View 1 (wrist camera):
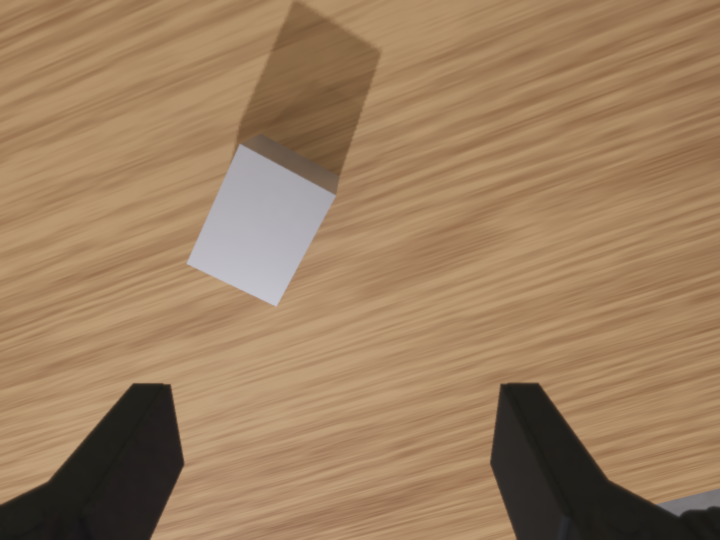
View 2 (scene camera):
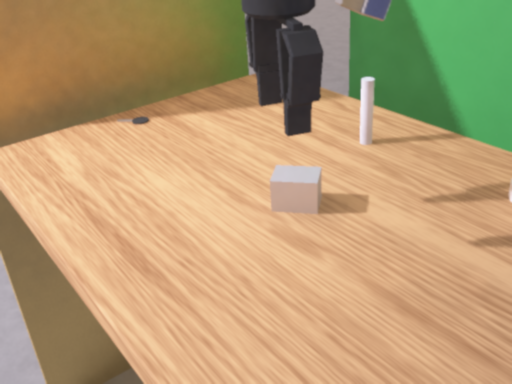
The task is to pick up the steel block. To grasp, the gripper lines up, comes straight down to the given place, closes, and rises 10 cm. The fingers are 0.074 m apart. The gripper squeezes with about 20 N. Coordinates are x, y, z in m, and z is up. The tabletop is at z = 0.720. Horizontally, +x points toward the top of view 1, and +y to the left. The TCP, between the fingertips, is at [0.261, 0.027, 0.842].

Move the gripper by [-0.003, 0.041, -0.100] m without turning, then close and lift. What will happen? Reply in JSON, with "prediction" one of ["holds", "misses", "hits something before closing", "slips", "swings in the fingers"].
{"prediction": "slips"}
